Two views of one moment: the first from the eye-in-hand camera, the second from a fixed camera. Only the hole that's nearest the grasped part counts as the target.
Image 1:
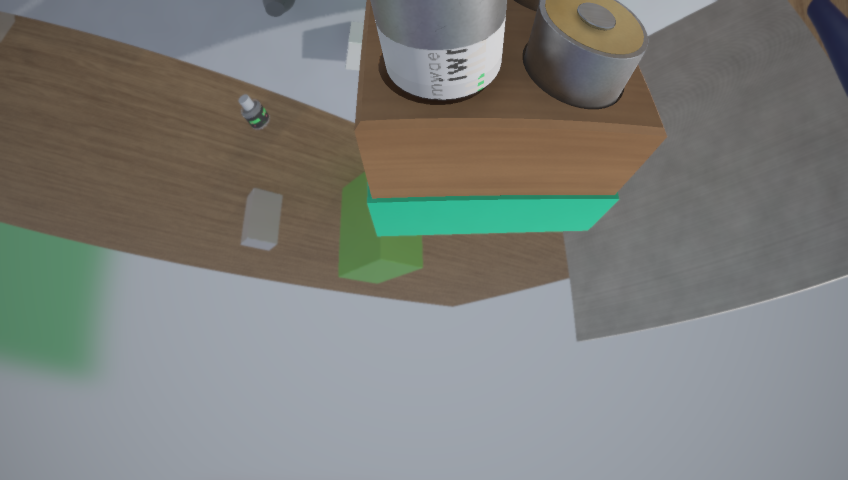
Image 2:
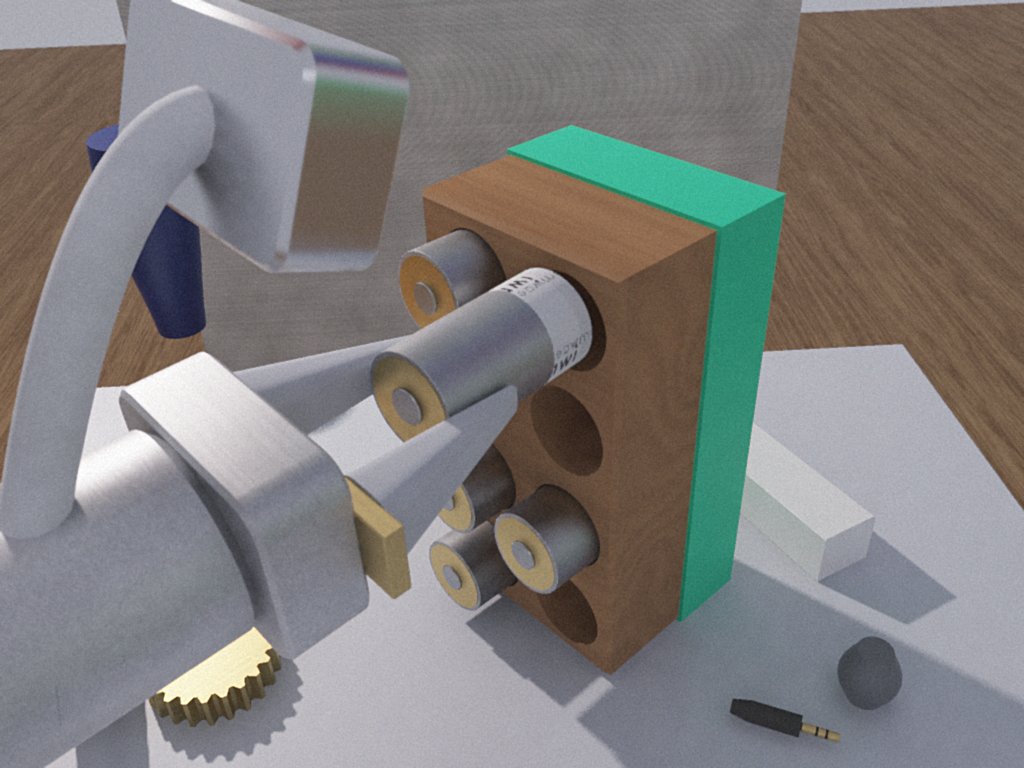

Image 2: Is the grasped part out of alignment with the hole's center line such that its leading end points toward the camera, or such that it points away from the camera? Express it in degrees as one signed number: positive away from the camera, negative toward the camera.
4
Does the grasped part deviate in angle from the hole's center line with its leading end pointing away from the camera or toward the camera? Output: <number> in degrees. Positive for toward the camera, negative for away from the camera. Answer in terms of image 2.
-4
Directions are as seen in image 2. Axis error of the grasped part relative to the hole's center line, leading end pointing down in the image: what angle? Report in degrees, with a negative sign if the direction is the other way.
-3
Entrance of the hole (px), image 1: (436, 61)
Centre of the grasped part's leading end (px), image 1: (443, 57)
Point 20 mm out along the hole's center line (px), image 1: (438, 9)
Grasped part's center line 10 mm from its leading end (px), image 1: (441, 31)
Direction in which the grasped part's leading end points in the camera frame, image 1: [0.09, 0.34, 0.94]
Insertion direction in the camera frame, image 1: [0.00, 0.34, 0.94]
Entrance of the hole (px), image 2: (565, 321)
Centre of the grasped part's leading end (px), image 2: (551, 316)
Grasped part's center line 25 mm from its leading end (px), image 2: (497, 350)
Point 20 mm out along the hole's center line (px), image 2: (520, 345)
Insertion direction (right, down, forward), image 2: [0.73, -0.41, 0.55]
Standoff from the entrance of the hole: 4.8 mm
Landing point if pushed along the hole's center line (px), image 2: (561, 311)
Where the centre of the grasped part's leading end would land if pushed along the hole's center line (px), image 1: (442, 68)
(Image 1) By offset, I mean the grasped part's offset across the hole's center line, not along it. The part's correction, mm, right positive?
-2.0 mm
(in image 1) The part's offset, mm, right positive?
2.0 mm
